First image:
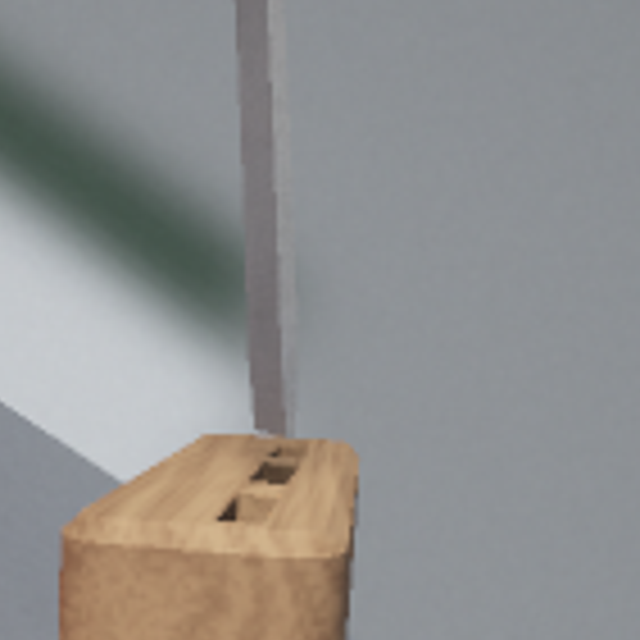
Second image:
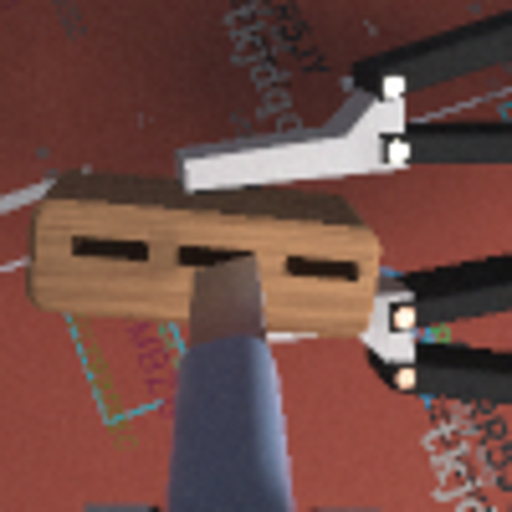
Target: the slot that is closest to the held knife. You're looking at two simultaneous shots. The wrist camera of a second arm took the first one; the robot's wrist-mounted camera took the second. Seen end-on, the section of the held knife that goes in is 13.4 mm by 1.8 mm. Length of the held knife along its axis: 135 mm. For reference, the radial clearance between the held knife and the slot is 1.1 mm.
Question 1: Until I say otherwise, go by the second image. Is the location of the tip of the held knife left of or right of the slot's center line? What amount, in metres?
Right, 0.0018 m

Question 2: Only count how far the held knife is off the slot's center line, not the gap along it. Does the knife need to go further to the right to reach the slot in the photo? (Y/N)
N

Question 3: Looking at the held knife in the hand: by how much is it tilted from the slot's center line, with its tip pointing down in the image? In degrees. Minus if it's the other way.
-4

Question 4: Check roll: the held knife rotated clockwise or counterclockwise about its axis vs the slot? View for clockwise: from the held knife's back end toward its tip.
Counterclockwise

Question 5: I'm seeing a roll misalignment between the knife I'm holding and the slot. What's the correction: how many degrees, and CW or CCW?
21° CW

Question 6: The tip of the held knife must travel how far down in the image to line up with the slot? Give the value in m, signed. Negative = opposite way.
-0.0002

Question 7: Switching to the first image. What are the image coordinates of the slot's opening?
[273, 472]

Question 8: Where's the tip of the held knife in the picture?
[273, 433]

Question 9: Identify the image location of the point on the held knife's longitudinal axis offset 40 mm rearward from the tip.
[261, 66]

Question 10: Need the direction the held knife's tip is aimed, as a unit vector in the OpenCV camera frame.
[0.03, 0.99, 0.15]

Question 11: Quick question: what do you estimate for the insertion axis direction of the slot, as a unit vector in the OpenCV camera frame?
[-0.04, 0.98, 0.18]

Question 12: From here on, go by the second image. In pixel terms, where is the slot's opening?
[216, 258]

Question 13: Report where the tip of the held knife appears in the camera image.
[225, 264]

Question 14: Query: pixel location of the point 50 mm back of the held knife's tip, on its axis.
[227, 352]

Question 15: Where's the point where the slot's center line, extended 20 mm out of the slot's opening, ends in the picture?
[218, 281]

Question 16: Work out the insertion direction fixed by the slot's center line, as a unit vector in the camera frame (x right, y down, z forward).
[0.03, -0.29, 0.96]

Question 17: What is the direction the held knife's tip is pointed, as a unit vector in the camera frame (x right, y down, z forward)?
[0.05, -0.36, 0.93]

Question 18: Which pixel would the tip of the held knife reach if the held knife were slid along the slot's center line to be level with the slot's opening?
[224, 259]

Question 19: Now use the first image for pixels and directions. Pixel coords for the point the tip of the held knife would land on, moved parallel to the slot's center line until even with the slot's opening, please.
[271, 474]
